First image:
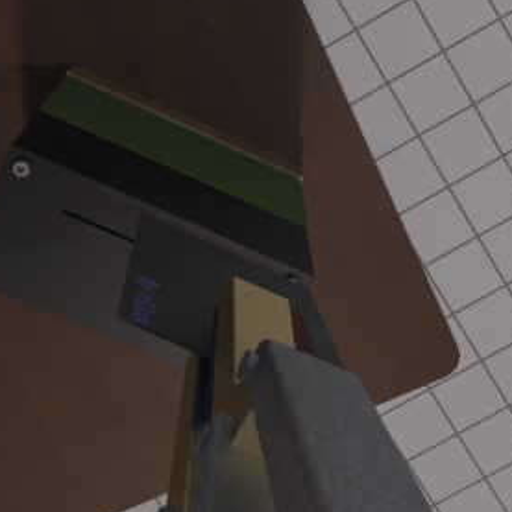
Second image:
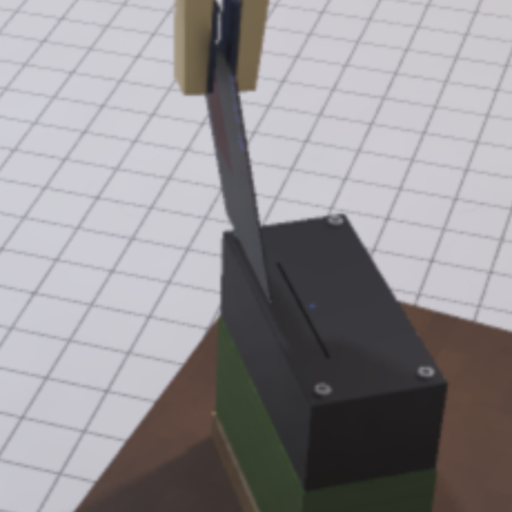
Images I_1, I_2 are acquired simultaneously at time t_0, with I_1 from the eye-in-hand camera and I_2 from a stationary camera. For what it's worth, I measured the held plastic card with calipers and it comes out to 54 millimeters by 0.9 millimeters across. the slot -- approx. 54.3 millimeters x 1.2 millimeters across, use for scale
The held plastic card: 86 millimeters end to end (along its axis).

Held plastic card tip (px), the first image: [225, 251]
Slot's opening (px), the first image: [145, 246]
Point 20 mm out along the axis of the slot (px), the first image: [137, 277]
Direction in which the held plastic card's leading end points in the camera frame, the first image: [-0.10, -0.03, 0.99]
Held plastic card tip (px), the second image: [248, 257]
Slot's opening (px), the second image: [302, 308]
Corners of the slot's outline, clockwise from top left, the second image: [276, 264], [280, 264], [329, 355], [325, 356]
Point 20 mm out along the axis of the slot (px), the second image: [305, 258]
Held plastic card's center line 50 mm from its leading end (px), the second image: [227, 133]
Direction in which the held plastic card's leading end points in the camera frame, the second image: [0.17, 0.70, 0.69]
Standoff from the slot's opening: 8.7 mm
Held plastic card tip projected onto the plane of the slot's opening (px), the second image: [247, 278]
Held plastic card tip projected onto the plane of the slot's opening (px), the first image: [225, 238]
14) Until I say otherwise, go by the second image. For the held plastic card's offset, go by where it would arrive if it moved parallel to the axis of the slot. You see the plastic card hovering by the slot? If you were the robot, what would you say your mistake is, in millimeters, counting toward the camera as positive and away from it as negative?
-15.4 mm
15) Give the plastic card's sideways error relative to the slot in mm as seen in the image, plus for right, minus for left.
-18.7 mm
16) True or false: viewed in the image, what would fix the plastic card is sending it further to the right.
True
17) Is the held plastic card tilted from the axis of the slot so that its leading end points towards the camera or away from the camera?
Away
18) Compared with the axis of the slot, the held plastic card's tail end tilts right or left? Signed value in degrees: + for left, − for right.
+9.5
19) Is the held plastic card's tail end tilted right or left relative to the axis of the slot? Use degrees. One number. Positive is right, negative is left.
-9.5
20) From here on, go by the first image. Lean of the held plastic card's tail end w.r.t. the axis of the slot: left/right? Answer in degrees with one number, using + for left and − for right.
-2.5
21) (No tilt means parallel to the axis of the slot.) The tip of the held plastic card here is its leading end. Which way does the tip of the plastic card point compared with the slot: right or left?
Left
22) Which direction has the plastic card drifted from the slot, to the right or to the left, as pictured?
It has drifted to the right.
